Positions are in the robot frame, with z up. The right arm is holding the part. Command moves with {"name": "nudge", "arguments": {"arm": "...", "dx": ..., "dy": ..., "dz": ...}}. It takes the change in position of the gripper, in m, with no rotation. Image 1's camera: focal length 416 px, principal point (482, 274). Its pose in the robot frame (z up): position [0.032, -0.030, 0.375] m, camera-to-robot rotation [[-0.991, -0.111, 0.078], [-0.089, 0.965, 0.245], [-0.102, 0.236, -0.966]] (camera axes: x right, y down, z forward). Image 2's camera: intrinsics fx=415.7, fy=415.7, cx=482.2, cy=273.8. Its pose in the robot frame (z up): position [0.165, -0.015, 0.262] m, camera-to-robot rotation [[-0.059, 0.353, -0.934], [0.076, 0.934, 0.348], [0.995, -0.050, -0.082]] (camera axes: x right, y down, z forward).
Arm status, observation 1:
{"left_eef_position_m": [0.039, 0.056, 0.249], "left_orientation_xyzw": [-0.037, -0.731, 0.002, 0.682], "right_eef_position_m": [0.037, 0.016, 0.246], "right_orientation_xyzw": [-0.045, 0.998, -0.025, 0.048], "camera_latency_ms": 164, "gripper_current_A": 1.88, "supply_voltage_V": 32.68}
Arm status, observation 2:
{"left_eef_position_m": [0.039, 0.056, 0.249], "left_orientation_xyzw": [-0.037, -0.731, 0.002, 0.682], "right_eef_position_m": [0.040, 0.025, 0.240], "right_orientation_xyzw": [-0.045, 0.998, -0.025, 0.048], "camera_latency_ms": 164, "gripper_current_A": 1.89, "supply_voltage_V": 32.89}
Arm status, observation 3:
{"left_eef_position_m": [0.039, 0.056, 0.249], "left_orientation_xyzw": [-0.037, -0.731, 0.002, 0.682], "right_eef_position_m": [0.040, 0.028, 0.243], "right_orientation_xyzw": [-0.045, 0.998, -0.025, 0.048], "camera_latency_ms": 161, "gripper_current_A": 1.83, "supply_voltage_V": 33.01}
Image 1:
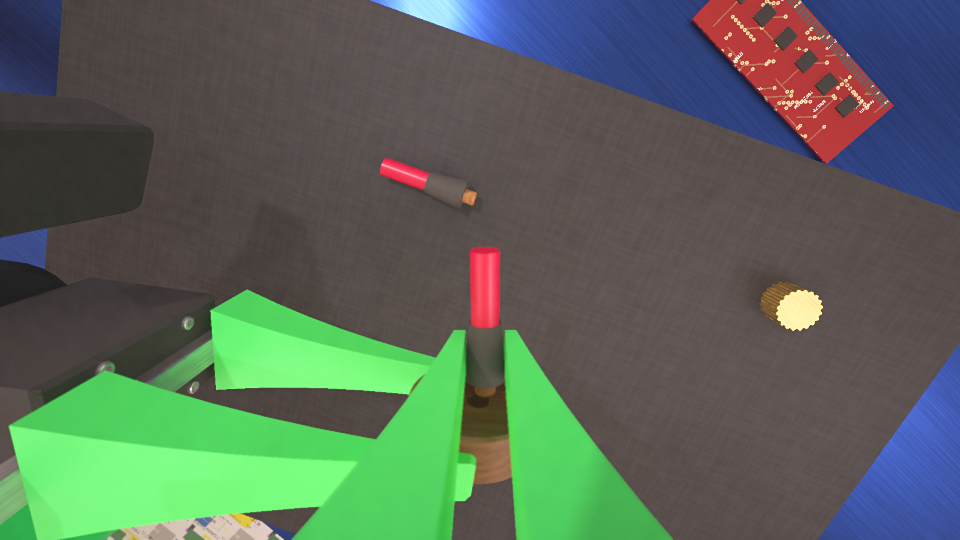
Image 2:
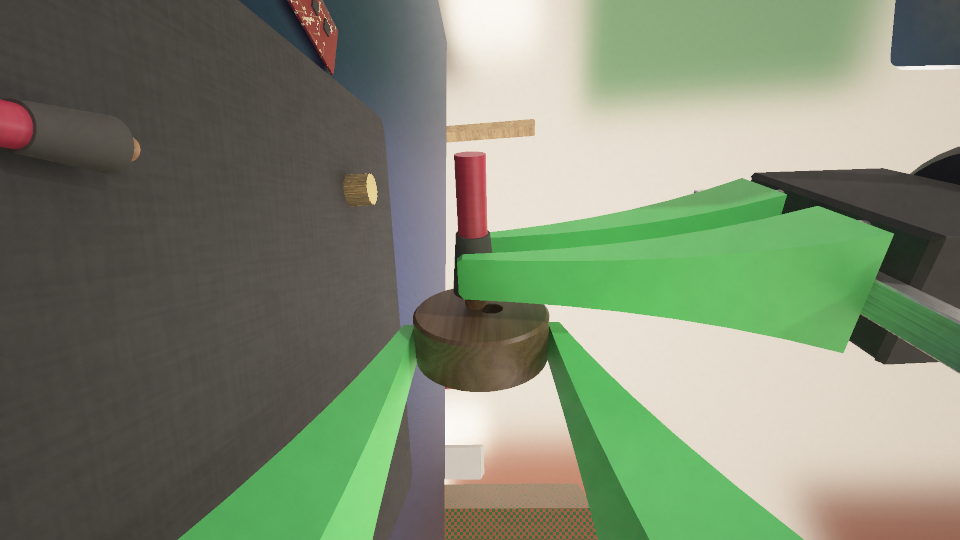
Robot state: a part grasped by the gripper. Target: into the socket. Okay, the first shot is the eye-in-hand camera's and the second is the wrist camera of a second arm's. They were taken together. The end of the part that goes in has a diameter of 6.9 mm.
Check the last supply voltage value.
33.01 V
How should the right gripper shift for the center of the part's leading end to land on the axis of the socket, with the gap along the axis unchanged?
{"name": "nudge", "arguments": {"arm": "right", "dx": 0.002, "dy": 0.000, "dz": 0.005}}
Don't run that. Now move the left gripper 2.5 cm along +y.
{"name": "nudge", "arguments": {"arm": "left", "dx": 0.000, "dy": 0.025, "dz": 0.000}}
